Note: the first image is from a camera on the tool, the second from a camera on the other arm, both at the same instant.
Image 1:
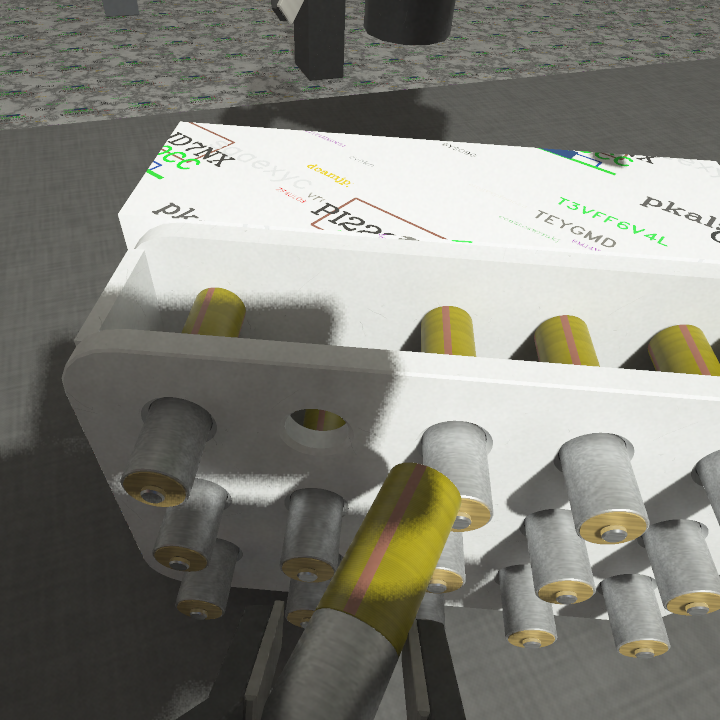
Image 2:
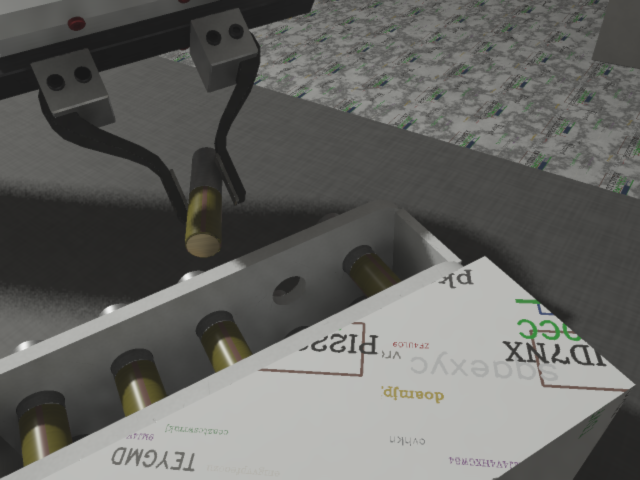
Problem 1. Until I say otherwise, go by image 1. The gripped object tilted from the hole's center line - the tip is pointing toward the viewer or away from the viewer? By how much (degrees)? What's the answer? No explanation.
1 degree away
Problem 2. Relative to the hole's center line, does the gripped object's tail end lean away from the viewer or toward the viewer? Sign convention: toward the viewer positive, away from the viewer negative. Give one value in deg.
1
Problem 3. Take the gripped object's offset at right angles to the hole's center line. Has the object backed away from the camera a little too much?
No
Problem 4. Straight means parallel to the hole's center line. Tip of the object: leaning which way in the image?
Right
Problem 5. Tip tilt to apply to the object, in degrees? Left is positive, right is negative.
+22°
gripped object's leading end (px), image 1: (425, 487)
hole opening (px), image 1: (316, 433)
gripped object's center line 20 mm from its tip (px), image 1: (362, 620)
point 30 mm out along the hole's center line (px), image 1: (289, 613)
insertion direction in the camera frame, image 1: [0.07, -0.71, 0.70]
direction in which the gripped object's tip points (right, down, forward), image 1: [0.44, -0.62, 0.65]
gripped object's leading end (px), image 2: (203, 245)
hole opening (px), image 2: (282, 280)
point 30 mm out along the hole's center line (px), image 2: (242, 224)
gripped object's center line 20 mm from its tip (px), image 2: (205, 202)
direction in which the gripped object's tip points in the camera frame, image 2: [0.12, 0.69, -0.71]
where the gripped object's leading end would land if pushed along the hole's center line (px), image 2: (222, 279)
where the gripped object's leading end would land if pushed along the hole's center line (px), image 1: (423, 400)
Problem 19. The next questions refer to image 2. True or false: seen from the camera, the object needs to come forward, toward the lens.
False
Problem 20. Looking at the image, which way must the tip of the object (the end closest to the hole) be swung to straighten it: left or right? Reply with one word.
right
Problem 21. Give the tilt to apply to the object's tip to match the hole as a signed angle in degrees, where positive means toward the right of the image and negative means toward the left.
+22°
